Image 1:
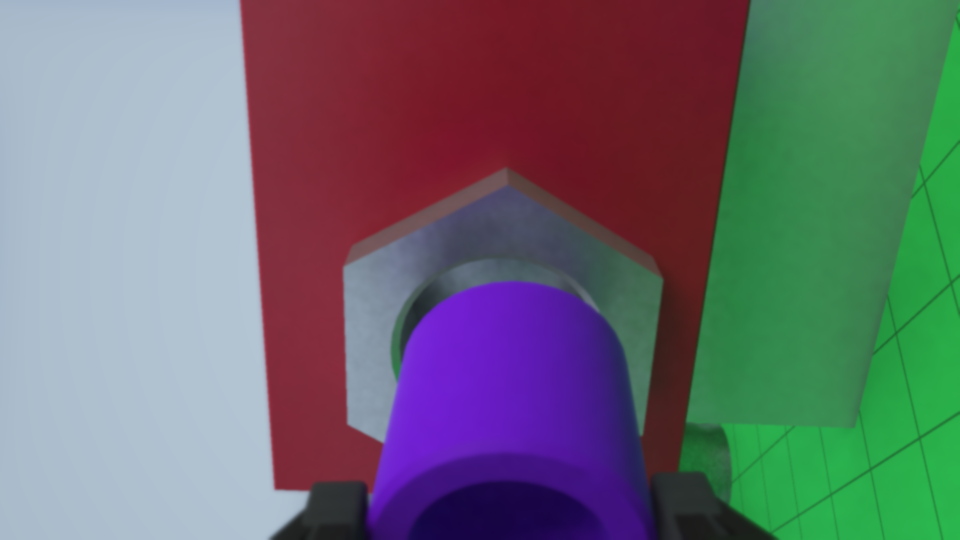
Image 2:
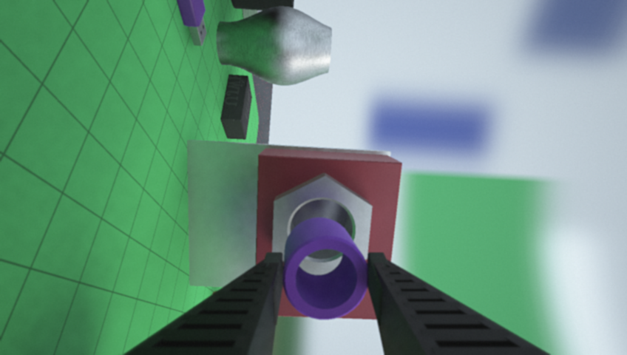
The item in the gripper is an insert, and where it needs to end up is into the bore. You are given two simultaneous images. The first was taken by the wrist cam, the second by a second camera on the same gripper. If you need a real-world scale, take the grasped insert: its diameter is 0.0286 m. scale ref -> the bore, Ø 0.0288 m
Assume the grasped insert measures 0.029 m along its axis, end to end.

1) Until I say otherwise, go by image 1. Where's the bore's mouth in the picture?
(499, 354)
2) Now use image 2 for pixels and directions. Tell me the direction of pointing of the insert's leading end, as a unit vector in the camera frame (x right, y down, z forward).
[-0.07, -0.09, 0.99]
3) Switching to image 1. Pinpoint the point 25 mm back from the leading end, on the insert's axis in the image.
(510, 526)
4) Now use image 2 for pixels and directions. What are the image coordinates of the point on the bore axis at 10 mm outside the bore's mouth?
(322, 239)
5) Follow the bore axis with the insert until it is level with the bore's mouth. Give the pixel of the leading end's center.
(317, 238)
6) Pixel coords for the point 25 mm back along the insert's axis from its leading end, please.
(325, 274)
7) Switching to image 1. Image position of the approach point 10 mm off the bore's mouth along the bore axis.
(500, 390)
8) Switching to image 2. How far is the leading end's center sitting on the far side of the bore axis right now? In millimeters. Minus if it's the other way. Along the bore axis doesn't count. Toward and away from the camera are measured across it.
+3.7
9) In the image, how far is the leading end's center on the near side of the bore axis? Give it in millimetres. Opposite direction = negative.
-3.7
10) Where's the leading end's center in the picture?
(318, 251)
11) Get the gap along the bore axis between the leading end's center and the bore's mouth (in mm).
13.5 mm
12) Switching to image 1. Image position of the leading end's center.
(514, 378)
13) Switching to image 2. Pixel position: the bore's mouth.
(321, 230)
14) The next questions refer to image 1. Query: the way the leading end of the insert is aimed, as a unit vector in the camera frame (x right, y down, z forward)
[0.05, -0.49, 0.87]
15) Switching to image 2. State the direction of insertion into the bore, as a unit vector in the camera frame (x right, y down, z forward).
[-0.02, -0.19, 0.98]
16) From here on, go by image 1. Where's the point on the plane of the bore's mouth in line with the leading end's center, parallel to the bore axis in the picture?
(511, 330)
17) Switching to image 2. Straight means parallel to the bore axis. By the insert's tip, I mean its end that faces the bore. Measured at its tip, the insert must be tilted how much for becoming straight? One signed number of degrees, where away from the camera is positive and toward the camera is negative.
-6°
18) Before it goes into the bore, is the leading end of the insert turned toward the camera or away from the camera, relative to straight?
away
